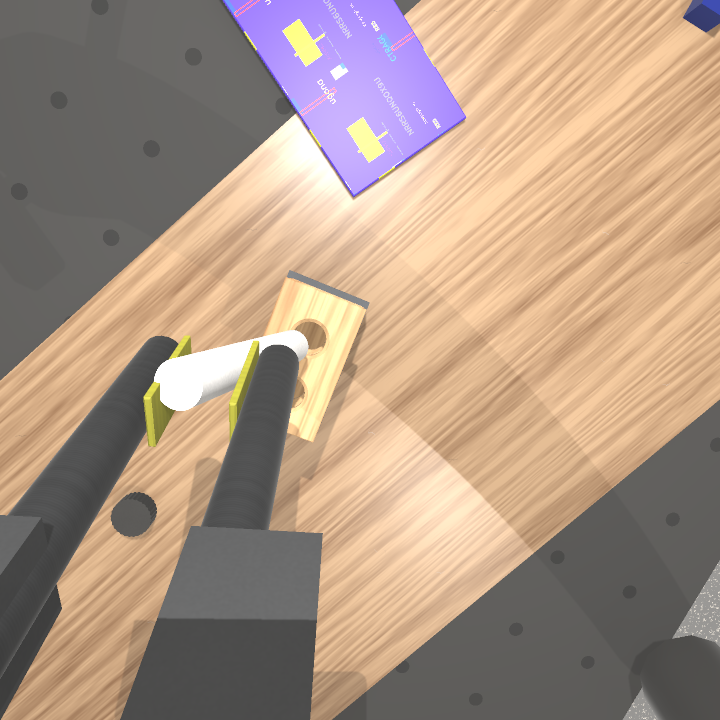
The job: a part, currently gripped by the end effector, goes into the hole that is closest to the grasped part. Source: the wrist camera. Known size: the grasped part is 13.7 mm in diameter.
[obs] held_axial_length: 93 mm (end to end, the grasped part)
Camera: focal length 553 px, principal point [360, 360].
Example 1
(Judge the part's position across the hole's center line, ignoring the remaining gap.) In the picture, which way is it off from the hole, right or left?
left
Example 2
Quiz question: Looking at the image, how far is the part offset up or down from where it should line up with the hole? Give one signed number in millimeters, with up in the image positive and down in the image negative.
-2 mm
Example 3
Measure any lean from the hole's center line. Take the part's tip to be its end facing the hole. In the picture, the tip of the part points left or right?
right
